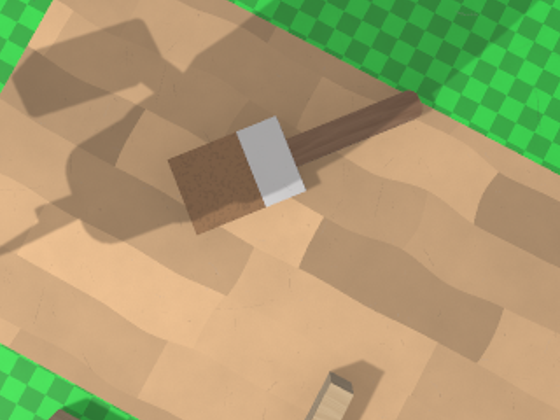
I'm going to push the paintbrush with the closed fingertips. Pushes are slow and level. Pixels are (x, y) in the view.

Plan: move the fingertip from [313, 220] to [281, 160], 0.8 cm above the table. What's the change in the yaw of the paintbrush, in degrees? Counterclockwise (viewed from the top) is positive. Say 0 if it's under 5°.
0
